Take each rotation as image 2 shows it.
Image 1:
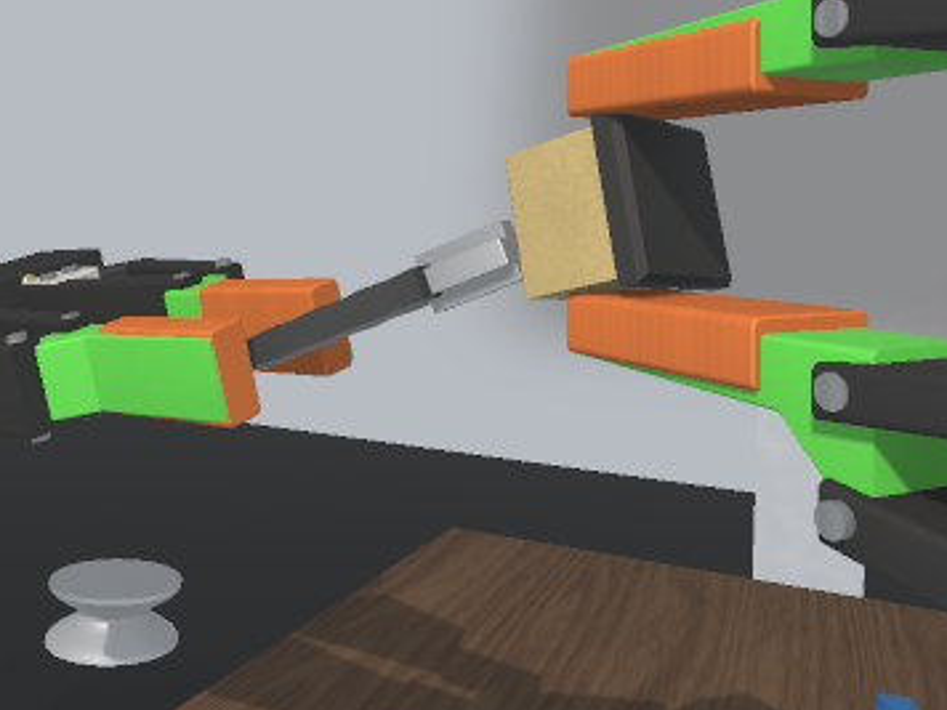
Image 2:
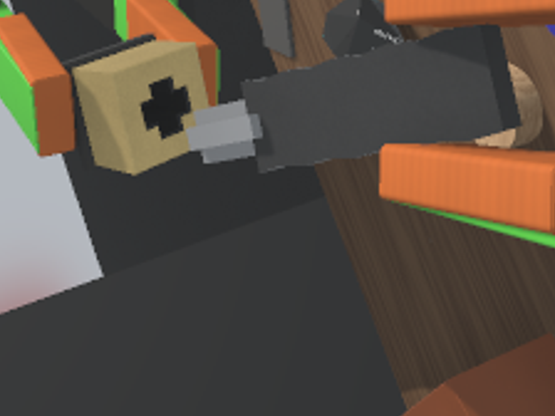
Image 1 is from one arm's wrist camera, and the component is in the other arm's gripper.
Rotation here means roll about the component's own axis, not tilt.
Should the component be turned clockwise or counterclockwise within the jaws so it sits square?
Clockwise

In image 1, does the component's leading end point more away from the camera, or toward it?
Toward
